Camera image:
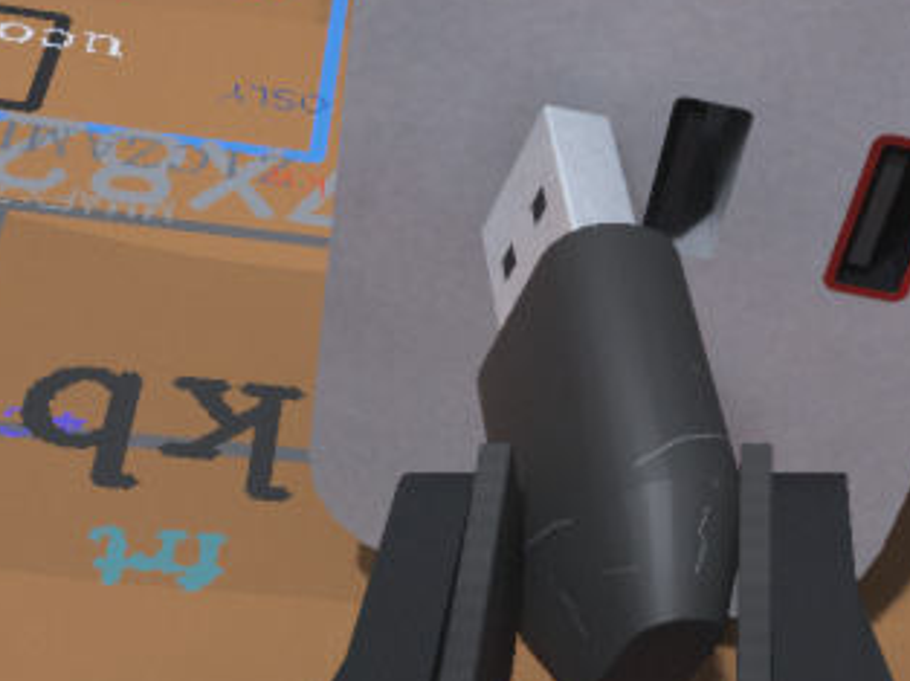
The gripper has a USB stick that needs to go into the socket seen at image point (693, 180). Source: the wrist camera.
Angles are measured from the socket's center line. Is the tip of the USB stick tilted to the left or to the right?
The tip is tilted to the left.
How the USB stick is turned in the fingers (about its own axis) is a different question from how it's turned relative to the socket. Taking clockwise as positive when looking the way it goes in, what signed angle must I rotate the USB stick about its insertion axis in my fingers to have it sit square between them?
-27.2°
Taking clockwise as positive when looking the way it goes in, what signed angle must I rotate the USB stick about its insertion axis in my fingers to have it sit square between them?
-27.2°
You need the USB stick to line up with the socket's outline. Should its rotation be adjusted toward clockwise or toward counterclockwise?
It should be adjusted toward counterclockwise.
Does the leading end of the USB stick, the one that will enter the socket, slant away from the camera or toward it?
toward
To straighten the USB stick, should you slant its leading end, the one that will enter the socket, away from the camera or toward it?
away
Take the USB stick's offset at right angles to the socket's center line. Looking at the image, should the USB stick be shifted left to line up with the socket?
No
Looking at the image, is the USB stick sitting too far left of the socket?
Yes
